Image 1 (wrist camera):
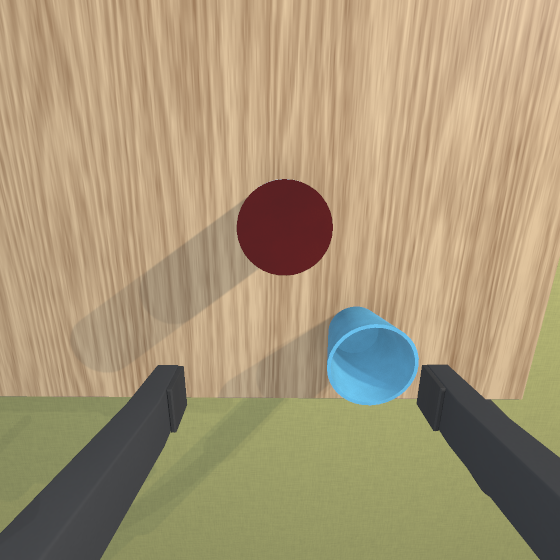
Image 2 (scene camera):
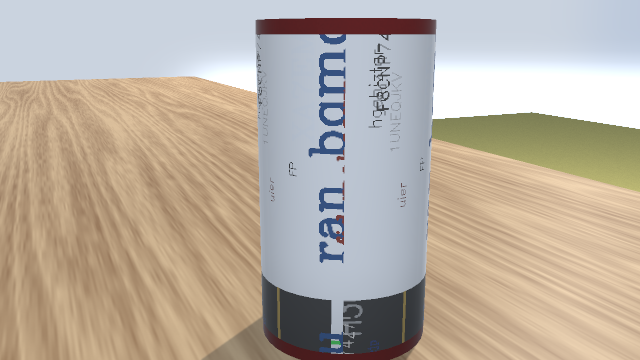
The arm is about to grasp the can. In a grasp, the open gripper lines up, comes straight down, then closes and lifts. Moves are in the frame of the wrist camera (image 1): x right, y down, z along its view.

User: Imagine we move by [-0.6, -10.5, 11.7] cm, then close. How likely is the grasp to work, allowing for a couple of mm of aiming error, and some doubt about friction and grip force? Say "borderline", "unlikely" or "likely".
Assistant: borderline

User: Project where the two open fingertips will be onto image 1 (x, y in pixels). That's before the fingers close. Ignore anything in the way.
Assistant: [223, 188] and [343, 188]

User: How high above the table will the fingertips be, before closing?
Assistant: 10.0 cm

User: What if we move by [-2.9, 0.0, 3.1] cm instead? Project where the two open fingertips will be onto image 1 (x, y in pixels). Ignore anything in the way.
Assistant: [142, 364] and [328, 363]

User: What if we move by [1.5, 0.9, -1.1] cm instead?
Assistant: [221, 422] and [476, 421]
